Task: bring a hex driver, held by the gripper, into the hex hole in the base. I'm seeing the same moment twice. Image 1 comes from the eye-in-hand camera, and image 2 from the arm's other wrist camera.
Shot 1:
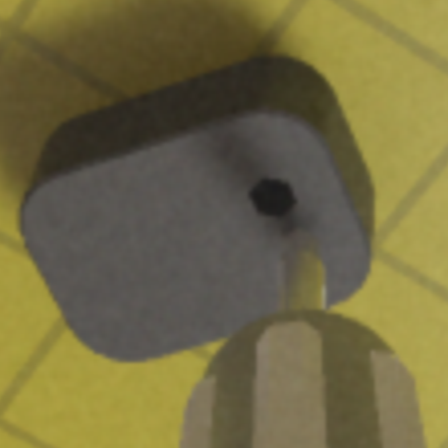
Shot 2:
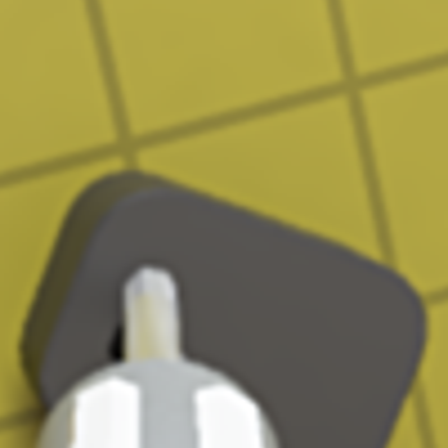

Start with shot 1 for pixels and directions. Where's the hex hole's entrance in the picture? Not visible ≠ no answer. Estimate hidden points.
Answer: (272, 197)
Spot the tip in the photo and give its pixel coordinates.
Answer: (300, 248)
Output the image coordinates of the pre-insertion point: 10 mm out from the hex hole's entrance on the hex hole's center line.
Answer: (267, 236)
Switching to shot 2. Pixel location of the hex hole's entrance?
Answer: (133, 346)
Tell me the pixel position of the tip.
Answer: (150, 289)
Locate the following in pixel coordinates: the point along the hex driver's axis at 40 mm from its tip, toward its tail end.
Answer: (154, 414)
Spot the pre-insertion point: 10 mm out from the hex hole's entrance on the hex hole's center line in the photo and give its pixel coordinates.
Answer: (152, 365)
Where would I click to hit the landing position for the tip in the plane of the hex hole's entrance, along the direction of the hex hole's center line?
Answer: (146, 286)
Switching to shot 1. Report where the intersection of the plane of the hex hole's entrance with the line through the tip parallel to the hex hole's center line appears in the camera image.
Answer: (301, 239)
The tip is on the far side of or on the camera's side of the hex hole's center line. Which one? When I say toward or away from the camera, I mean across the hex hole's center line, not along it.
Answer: far side
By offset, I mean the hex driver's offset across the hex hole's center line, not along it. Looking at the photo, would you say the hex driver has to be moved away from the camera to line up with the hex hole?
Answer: No
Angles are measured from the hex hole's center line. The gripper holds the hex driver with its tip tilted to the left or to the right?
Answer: The tip is tilted to the left.
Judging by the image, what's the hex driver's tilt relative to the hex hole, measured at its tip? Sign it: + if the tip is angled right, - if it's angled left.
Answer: -2.4°
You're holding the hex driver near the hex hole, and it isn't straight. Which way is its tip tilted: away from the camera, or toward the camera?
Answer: away
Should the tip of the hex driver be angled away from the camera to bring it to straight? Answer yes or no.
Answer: no
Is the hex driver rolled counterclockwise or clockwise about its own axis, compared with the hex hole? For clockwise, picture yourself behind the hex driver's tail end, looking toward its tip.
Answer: clockwise
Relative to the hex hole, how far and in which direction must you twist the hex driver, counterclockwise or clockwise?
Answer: Twist it 19.5° counterclockwise.
